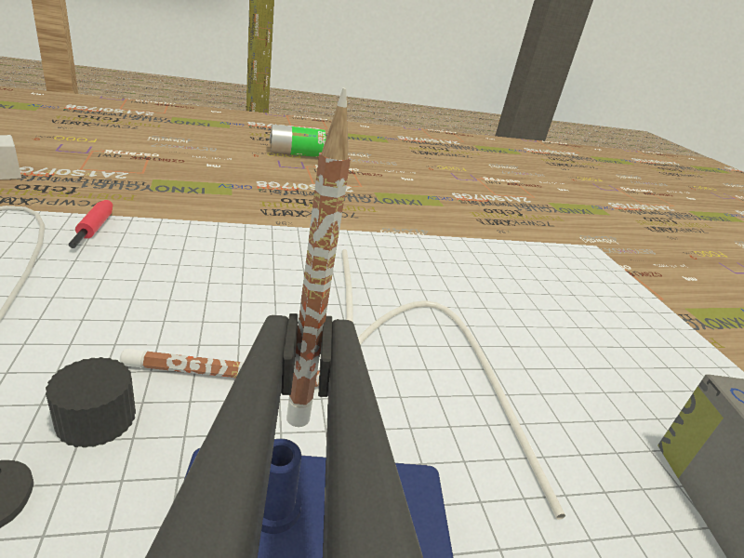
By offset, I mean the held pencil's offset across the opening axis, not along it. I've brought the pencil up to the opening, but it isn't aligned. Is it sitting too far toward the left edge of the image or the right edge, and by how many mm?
The right edge, 4 mm
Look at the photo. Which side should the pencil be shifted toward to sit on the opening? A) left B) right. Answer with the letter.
A
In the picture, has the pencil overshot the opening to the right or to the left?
It has overshot to the right.
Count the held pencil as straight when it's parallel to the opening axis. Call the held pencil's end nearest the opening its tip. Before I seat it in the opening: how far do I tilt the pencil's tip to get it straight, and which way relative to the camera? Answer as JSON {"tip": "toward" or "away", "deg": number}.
{"tip": "away", "deg": 2}
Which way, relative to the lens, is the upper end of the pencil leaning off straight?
Away from the lens
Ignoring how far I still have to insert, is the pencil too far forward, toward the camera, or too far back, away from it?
It's too far back.
